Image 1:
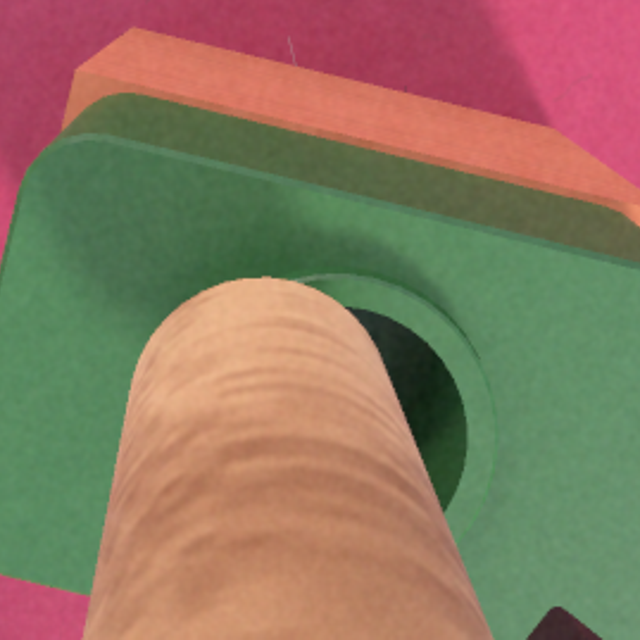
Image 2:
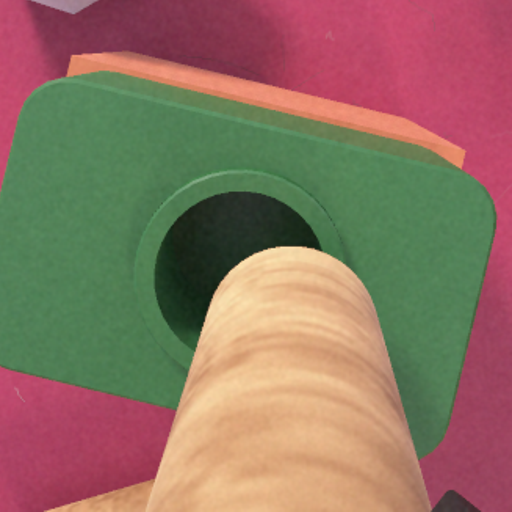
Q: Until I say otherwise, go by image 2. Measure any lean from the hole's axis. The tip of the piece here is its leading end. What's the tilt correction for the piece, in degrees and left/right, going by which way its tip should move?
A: 2° left
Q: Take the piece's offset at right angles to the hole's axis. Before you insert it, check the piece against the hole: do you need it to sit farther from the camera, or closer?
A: Closer
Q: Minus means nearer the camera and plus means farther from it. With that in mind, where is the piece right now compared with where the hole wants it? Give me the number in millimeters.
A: +6 mm
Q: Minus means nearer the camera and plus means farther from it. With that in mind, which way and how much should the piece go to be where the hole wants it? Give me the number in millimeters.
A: -6 mm
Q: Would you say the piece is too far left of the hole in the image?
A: No
